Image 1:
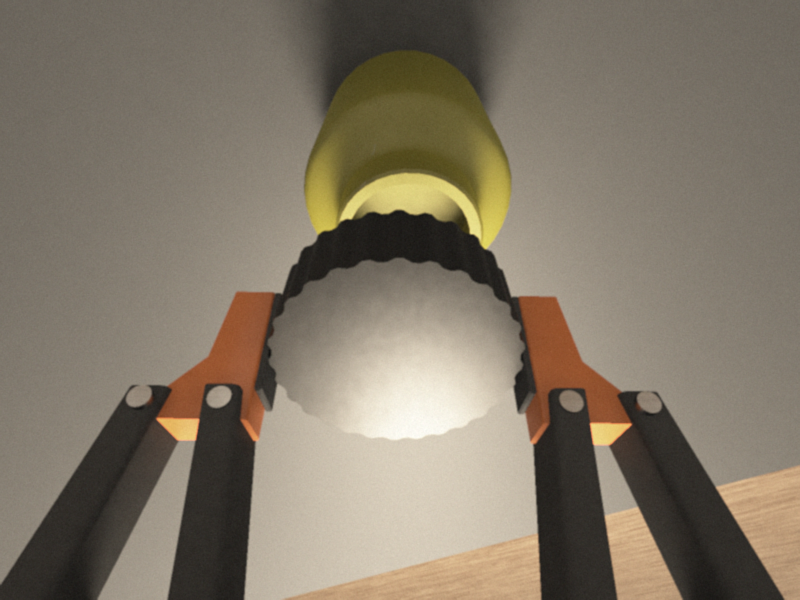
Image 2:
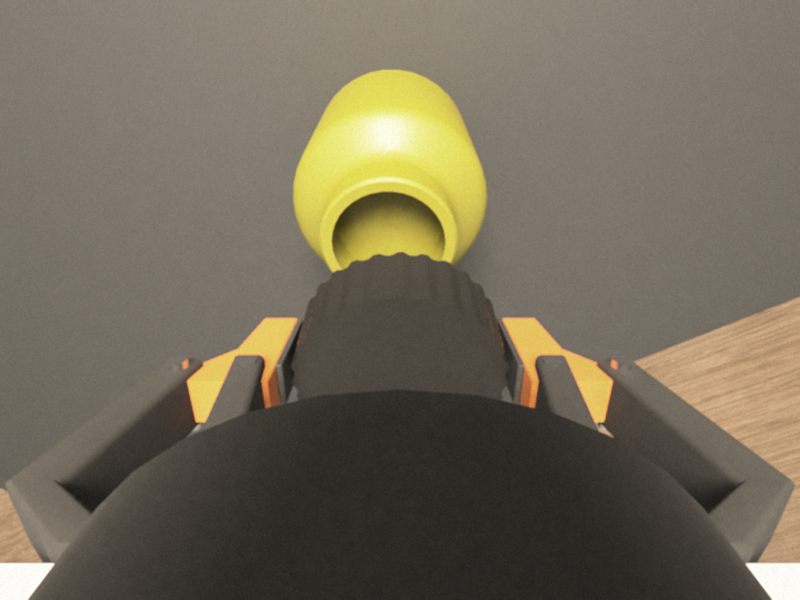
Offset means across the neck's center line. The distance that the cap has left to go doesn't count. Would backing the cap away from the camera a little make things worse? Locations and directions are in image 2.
Yes
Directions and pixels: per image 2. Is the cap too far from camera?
Yes
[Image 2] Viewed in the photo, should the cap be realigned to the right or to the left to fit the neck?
Left
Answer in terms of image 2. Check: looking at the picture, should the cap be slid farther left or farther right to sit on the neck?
Farther left
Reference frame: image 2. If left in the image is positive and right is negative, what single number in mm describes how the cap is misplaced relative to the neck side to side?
-4.1 mm
